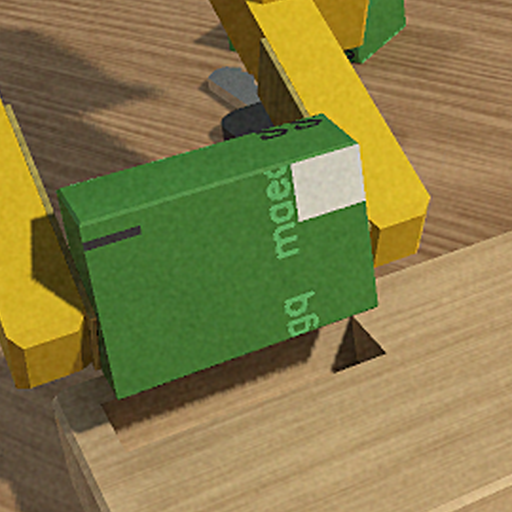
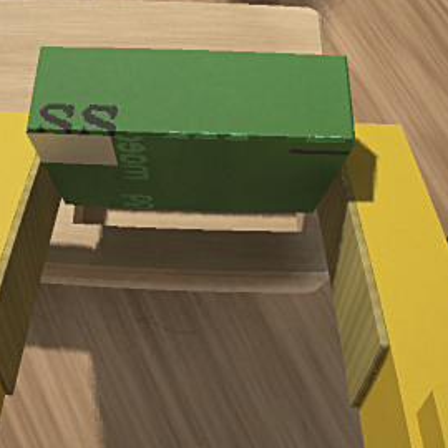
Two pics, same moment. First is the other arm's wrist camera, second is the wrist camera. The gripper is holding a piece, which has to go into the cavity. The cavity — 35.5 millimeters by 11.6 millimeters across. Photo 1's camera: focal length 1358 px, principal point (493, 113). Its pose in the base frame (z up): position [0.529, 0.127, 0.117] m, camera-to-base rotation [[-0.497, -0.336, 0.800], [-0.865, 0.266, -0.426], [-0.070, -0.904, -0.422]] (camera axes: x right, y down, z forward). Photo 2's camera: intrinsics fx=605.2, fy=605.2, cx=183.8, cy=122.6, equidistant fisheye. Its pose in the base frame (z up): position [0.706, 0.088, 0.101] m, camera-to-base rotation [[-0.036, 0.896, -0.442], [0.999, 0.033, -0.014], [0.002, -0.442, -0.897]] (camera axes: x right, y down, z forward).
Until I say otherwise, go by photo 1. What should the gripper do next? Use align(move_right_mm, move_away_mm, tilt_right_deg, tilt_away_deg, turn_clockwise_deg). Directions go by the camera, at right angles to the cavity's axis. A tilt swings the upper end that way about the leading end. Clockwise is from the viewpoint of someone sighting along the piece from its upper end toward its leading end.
align(-0.1, 0.1, 0, 0, 0)
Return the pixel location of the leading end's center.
(239, 333)
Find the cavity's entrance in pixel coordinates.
(246, 378)
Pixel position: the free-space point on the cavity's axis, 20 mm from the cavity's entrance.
(222, 246)
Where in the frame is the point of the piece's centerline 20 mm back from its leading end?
(215, 196)
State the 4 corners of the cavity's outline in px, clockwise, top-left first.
(100, 404), (350, 313), (387, 353), (125, 452)
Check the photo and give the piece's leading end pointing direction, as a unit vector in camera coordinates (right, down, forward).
[0.07, 0.90, 0.42]
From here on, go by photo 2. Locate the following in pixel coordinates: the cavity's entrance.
(190, 192)
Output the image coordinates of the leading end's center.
(190, 174)
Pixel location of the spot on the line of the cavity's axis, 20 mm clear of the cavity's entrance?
(192, 137)
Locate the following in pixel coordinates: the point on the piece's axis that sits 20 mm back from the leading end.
(191, 110)
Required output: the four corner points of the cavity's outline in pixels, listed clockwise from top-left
(80, 153), (303, 161), (306, 231), (72, 223)
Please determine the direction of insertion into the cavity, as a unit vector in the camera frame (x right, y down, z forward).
[0.00, 0.44, 0.90]
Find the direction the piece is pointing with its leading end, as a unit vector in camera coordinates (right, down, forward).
[0.00, 0.44, 0.90]
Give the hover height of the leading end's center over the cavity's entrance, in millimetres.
7.1 mm
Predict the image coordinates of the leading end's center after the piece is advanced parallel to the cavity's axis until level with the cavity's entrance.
(189, 191)
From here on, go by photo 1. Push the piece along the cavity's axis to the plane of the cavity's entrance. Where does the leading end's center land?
(247, 378)
